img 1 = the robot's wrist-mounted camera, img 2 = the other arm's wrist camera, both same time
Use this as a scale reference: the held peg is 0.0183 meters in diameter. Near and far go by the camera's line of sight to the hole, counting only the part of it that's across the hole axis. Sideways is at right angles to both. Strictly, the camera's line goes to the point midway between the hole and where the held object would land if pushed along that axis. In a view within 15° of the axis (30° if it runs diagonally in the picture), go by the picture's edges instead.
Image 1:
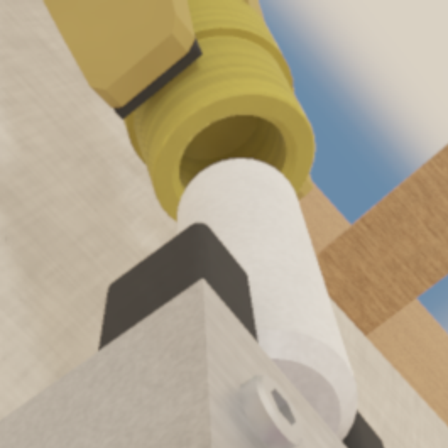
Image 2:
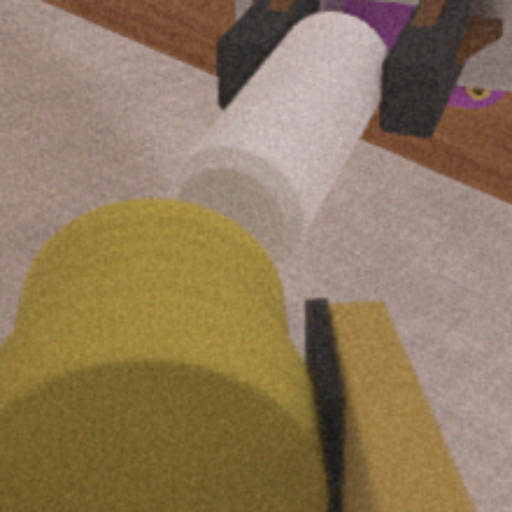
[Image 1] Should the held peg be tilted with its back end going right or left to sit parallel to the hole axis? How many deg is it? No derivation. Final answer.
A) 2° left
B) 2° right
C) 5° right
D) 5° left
C

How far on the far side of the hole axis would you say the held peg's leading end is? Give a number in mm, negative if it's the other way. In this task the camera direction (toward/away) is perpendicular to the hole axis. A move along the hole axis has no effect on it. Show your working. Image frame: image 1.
Image 1: tip at [237, 214], hole at [235, 169]
Image 2: tip at [229, 218], hole at [153, 311]
Let g be the gap along the axis, d the offset away from image 1's camera, and s the offset to the right in image 1
s ≈ -2.4 mm
In image 1 it looks 6.2 mm out along the axis: 0.65 g + 0.76 d + 0.01 s = 6.2
In image 2 it looks 11.9 mm out along the axis: 0.57 g - 0.28 d + 0.77 s = 11.9
Solving: g = 19.8 mm, d = -8.8 mm
Answer: -8.8

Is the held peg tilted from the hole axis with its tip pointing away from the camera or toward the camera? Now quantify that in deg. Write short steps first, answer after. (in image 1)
Tip at [237, 214]
10 mm back along its center line: [241, 241]
If it were straight, that would be at [255, 258]
The difference has a component of 17.7 px toward the camera
At about 4.91 px/mm, that's 17.7 / 4.91 = 3.6 mm
Its back end leans asin(3.6 / 10) = 21° that way, so its tip points away from the camera
Answer: away, 21°

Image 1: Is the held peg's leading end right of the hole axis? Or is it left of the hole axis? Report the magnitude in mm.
left, 2.4 mm
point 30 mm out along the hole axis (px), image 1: [286, 289]
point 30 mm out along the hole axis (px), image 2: [159, 182]
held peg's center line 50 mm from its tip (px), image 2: [335, 66]
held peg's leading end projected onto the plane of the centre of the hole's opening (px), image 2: [235, 308]
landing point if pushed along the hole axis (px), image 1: [206, 137]

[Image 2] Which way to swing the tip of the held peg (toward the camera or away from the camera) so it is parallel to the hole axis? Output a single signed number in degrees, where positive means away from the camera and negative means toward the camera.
-1

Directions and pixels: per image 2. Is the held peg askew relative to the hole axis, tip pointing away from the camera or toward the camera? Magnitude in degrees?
away, 1°
